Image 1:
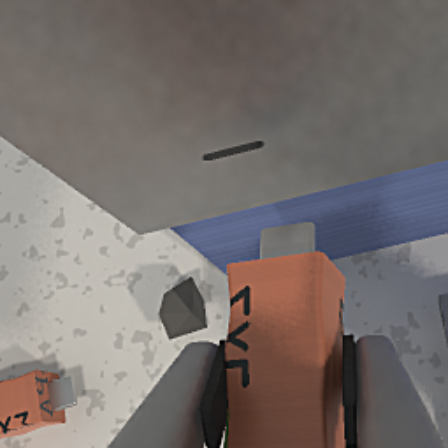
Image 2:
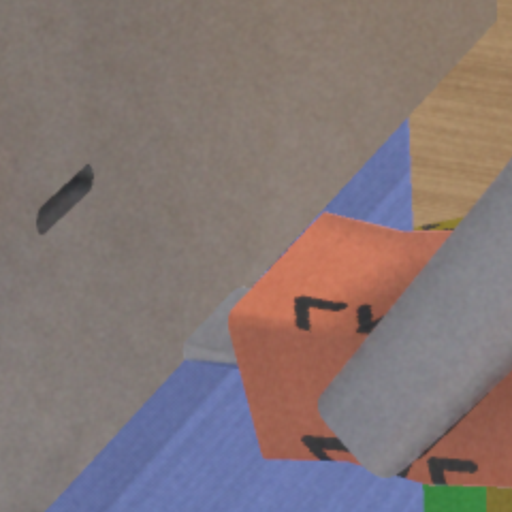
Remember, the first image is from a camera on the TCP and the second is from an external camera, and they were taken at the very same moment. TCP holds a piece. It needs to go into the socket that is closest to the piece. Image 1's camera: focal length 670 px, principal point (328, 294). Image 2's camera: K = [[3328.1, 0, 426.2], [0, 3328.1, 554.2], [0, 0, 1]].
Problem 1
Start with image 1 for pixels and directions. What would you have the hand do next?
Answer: Swing the piece's tail end 10° right and 4° away from the camera, pivoting on its leading end. Turn it 8° clockwise, as seen from its tail end. Shift the piece 7 mm left and 12 mm towards the camera. Then push it straight in.
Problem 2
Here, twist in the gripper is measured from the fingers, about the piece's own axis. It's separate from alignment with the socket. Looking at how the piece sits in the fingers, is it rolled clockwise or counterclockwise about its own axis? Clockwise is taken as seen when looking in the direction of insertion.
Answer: counterclockwise
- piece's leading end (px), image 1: (287, 227)
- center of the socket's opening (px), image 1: (232, 151)
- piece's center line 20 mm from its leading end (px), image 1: (288, 328)
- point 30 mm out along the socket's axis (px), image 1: (261, 314)
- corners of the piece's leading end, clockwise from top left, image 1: (260, 229), (311, 221), (314, 225), (264, 232)
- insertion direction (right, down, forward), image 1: [-0.19, -0.95, 0.24]
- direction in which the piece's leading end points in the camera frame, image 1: [-0.02, -0.95, 0.31]
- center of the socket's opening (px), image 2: (65, 199)
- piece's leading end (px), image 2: (212, 323)
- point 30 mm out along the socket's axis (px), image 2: (376, 240)
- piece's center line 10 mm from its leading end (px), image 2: (304, 336)
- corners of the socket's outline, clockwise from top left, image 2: (35, 211), (91, 159), (94, 187), (38, 239)
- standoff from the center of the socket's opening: 11 mm
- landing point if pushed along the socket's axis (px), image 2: (102, 308)
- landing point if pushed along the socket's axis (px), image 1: (277, 173)
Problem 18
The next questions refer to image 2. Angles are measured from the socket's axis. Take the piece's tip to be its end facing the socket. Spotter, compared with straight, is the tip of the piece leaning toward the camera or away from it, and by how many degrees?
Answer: Away from the camera, 10°
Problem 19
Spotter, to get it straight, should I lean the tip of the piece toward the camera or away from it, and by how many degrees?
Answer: Toward the camera, 10°
